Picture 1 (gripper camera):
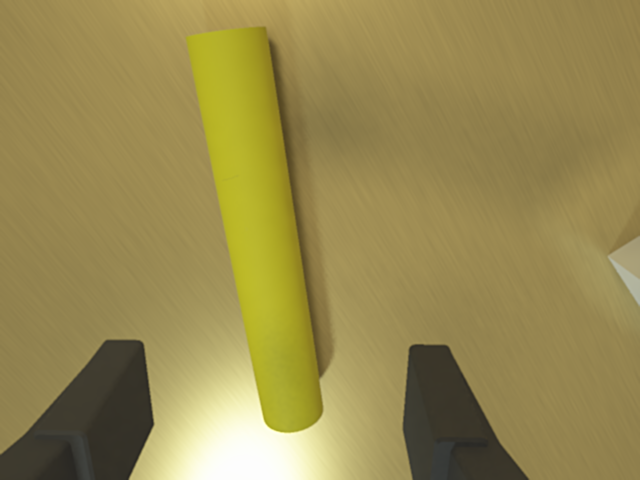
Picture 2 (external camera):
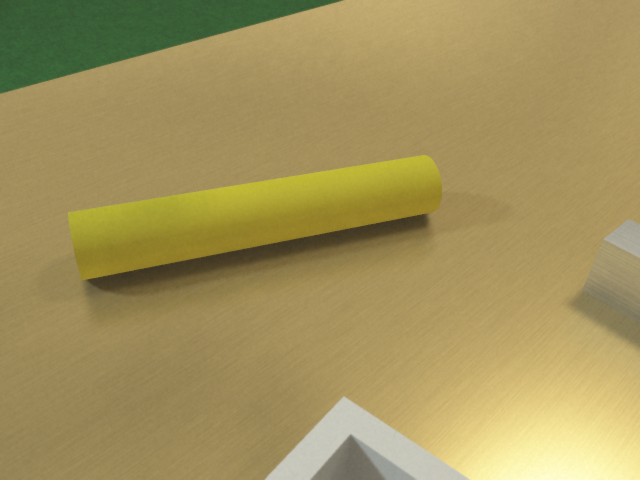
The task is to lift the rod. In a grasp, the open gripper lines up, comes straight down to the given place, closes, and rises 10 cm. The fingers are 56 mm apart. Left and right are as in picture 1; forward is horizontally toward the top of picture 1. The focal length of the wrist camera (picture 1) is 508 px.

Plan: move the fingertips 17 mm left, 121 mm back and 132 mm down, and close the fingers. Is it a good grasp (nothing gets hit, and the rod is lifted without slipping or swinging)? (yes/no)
no

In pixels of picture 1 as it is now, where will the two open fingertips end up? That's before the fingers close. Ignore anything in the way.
(223, 421) and (326, 423)
